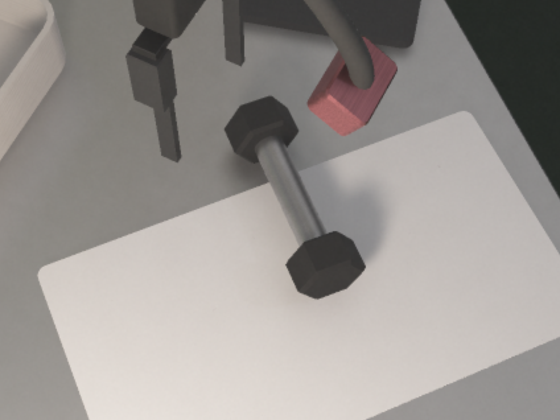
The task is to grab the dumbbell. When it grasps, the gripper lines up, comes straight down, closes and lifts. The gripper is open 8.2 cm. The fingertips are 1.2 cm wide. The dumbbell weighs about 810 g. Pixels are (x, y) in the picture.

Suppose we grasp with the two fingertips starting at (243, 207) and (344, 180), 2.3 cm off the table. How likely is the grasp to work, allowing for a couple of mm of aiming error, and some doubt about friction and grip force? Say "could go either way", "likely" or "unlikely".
could go either way
